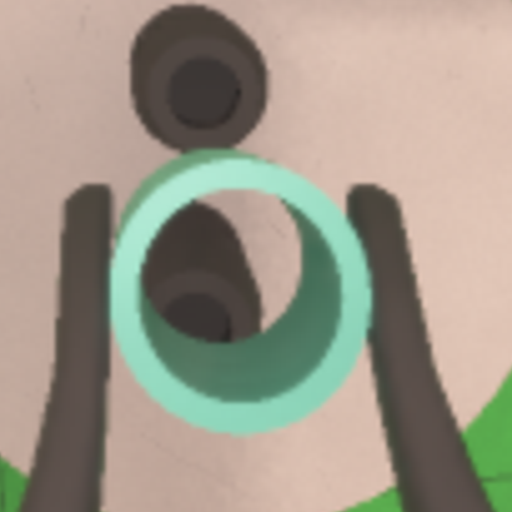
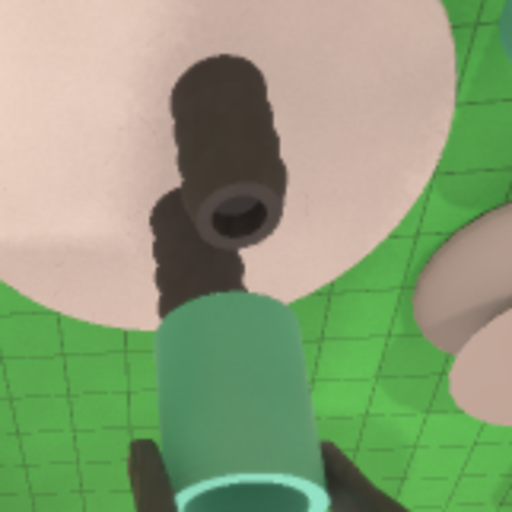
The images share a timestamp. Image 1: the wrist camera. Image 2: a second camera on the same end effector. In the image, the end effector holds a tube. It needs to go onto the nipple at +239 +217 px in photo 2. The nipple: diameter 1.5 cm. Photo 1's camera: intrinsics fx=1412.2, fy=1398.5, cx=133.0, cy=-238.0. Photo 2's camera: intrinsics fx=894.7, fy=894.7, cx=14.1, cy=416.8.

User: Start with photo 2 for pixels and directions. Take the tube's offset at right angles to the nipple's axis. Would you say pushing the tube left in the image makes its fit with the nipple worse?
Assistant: Yes
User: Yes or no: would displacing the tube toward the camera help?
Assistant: Yes
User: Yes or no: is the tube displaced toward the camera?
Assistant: No
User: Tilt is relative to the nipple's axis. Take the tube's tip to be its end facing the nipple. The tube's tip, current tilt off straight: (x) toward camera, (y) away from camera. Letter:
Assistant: x
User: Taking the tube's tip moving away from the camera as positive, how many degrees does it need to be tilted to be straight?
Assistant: 7°
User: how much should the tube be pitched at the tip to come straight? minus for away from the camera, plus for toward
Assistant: -7°
